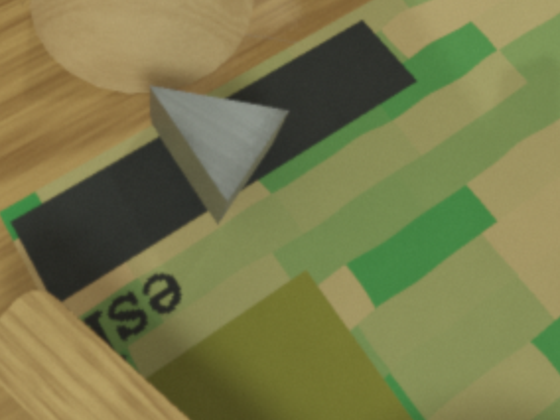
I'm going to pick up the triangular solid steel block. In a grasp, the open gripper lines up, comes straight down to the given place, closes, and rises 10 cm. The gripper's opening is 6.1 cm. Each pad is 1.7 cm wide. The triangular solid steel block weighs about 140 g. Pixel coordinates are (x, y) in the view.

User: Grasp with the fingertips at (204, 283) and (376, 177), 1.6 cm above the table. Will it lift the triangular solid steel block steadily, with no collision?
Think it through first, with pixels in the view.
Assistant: Way in: clear.
Between the pads: nothing. They close 0.6 cm to the side of it.
Answer: No.
